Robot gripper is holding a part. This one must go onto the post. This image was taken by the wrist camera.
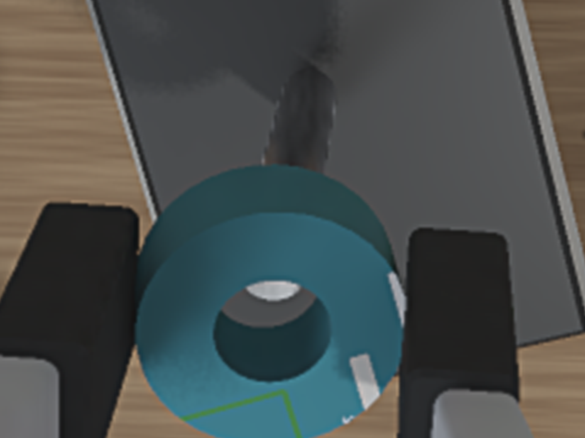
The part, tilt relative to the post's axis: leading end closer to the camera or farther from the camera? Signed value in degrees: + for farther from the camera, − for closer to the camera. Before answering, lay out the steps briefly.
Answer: Leading end at (265, 278)
10 mm back along its center line: (273, 338)
If it were straight, that would be at (256, 319)
The difference has a component of 15.8 px farther from the camera
At about 10.93 px/mm, that's 15.8 / 10.93 = 1.4 mm
Its rear end leans asin(1.4 / 10) = 8° that way, so its leading end points closer to the camera
So: -8
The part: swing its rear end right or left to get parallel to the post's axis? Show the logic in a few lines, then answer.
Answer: Leading end at (265, 278)
10 mm back along its center line: (273, 338)
If it were straight, that would be at (256, 319)
The difference has a component of 20.7 px right
At about 11.73 px/mm, that's 20.7 / 11.73 = 1.8 mm
Its rear end leans asin(1.8 / 10) = 10° that way, so its leading end points left
So: Left
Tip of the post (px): (272, 264)
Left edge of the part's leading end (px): (136, 262)
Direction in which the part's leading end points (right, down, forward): [-0.10, -0.43, 0.90]
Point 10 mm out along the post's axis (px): (264, 303)
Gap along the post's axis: 2.8 mm
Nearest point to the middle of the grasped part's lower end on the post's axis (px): (270, 275)
